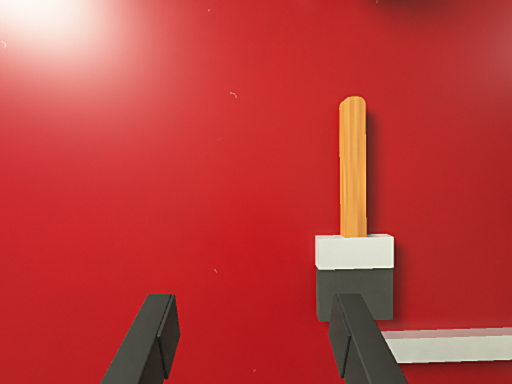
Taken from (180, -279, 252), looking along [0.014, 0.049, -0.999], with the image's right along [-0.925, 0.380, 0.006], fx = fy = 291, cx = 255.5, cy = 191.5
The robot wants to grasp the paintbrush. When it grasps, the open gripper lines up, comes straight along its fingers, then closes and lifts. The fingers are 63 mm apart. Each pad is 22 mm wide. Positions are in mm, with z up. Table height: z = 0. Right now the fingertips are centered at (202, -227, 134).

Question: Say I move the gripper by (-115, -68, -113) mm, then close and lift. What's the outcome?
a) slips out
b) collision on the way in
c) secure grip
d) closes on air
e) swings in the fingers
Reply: d

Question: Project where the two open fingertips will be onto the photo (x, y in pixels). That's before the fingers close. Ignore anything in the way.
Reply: (316, 113) and (396, 113)
